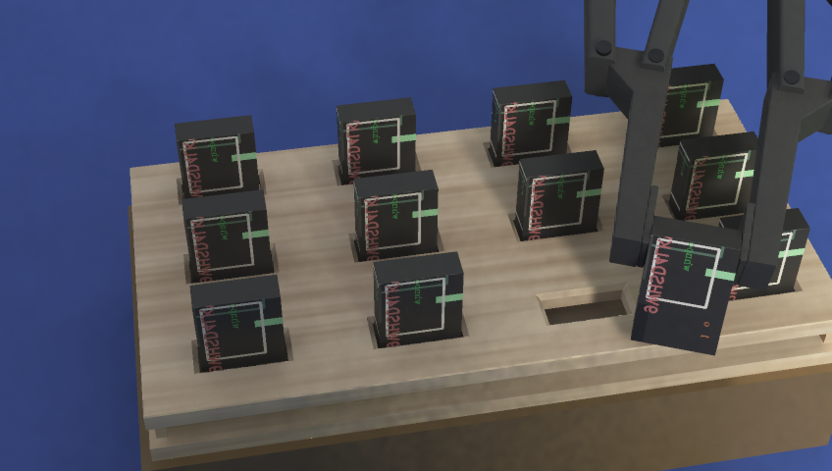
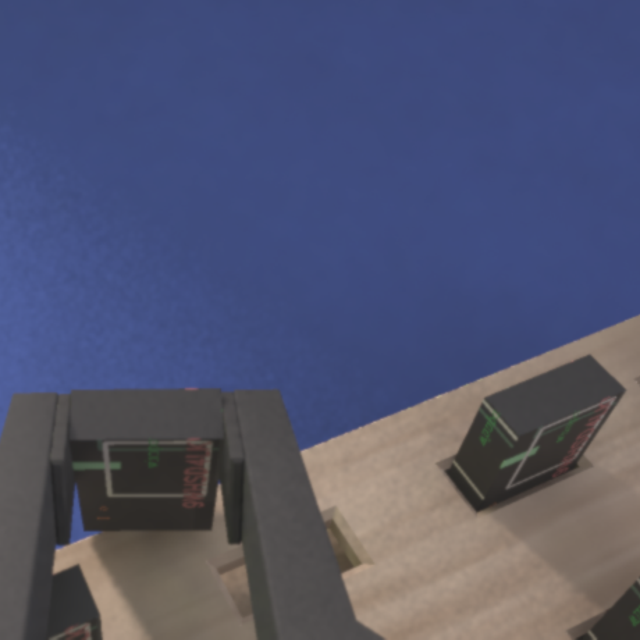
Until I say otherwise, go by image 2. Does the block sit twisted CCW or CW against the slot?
It sits twisted 24° CW.
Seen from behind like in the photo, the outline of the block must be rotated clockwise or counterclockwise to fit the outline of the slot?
counterclockwise
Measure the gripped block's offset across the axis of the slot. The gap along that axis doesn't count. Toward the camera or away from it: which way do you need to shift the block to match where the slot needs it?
Toward
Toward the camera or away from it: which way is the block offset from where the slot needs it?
Away
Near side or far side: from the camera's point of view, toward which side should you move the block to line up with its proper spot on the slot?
Near side
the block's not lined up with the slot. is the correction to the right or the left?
to the right
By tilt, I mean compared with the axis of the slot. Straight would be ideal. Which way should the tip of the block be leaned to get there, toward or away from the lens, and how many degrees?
Toward the lens, 6°
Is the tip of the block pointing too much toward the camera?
No
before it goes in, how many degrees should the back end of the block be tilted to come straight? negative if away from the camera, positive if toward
-6°
